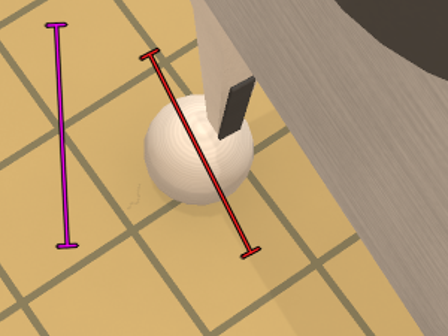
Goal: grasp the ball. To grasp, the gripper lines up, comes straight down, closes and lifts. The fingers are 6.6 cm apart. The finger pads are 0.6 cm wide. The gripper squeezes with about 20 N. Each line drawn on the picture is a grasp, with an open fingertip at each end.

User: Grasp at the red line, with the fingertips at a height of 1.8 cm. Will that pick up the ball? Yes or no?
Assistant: Yes
